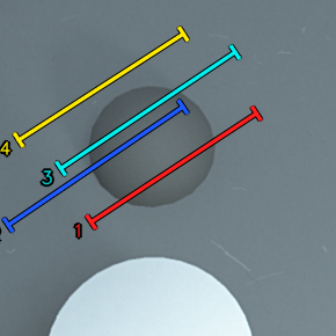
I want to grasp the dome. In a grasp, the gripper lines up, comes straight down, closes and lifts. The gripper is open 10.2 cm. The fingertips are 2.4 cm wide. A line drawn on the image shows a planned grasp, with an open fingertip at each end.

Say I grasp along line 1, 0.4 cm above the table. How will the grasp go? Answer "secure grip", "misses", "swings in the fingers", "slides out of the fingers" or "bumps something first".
secure grip
